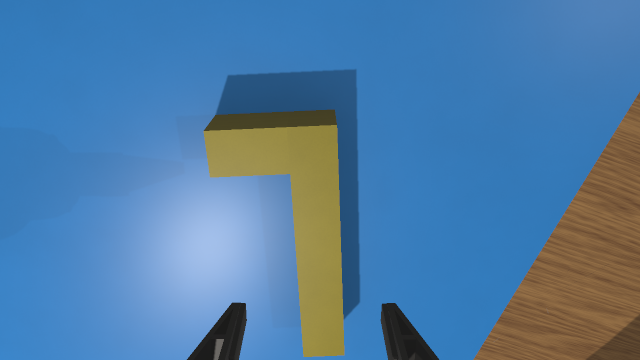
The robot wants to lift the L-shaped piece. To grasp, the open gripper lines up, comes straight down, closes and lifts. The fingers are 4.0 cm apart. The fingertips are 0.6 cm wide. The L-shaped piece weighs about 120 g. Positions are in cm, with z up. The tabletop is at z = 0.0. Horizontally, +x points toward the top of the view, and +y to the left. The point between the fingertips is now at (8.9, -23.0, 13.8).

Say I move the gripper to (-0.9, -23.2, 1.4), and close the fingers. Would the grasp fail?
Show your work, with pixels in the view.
Open fingertips: (286, 316) and (351, 316)
Their height above the table: 1.4 cm
Way in: clear.
The fingers overlap it by 1.6 cm from their tips.
Width at the pads: 2.3 cm
Once gripped, the pads press on it head-on.
Weight: about 120 g
Center of mass: (304, 218), 6.8 cm horizontally from the middle of where it's gripped
The pads can hold that.
Answer: No.

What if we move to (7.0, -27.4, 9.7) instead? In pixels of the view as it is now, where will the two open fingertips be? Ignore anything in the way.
(376, 283) and (478, 284)

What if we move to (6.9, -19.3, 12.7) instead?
(143, 340) and (263, 341)

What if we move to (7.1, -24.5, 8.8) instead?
(302, 269) and (400, 269)

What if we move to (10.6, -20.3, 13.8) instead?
(148, 262) and (289, 262)

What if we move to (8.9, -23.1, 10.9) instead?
(259, 259) and (372, 259)

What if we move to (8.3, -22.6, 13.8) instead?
(235, 325) and (368, 326)

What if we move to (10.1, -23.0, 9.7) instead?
(259, 214) and (368, 214)
